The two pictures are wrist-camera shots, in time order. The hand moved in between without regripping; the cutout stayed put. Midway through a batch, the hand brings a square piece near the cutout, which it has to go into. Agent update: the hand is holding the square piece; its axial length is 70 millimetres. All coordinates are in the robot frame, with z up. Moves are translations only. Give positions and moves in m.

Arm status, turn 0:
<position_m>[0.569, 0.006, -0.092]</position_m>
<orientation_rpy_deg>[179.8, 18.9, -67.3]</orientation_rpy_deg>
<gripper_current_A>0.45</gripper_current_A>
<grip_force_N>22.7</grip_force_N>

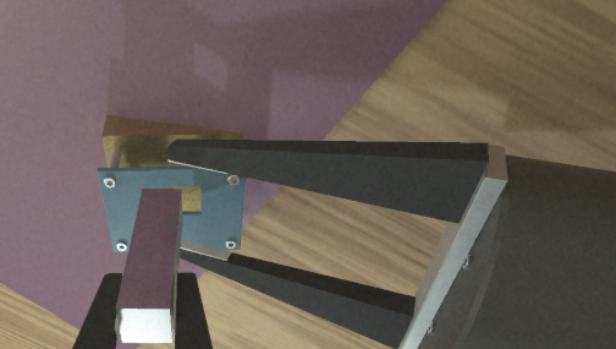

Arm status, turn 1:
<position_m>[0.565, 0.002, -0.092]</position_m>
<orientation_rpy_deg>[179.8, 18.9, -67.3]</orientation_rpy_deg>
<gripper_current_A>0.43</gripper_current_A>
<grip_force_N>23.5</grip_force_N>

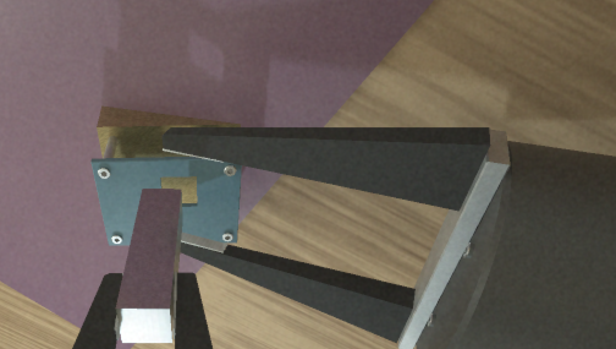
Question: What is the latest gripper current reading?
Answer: 0.43 A

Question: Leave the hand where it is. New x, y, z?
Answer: [0.565, 0.002, -0.092]
